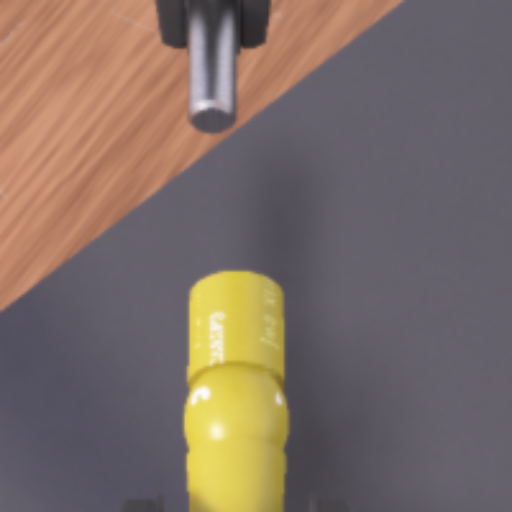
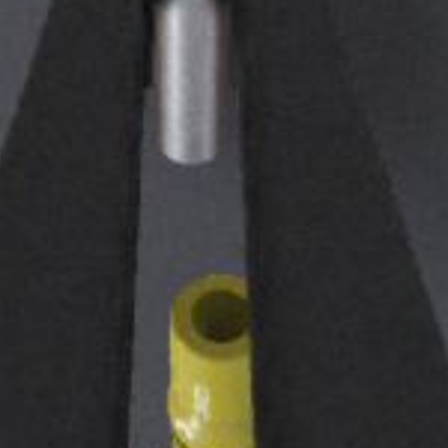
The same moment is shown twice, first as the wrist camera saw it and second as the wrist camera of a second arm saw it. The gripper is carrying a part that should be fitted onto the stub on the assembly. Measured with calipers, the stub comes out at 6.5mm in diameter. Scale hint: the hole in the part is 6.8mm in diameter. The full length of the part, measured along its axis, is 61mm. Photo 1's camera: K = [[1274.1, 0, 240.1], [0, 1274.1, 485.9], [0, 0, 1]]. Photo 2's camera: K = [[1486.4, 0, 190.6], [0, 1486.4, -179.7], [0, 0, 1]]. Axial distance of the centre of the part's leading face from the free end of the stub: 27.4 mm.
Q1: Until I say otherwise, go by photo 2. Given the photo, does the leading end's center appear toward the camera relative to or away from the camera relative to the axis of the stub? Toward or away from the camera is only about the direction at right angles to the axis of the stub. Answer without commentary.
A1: toward

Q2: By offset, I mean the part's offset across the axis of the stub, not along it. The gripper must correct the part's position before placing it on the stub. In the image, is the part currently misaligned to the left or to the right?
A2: To the right
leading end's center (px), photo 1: (236, 295)
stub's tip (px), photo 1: (211, 121)
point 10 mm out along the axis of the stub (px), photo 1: (210, 183)
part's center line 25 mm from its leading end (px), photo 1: (236, 484)
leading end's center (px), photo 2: (220, 315)
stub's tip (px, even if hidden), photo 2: (191, 142)
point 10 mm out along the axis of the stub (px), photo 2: (191, 206)
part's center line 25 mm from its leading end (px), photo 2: (218, 437)
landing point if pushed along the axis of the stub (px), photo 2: (224, 153)
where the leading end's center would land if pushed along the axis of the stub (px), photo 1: (237, 114)
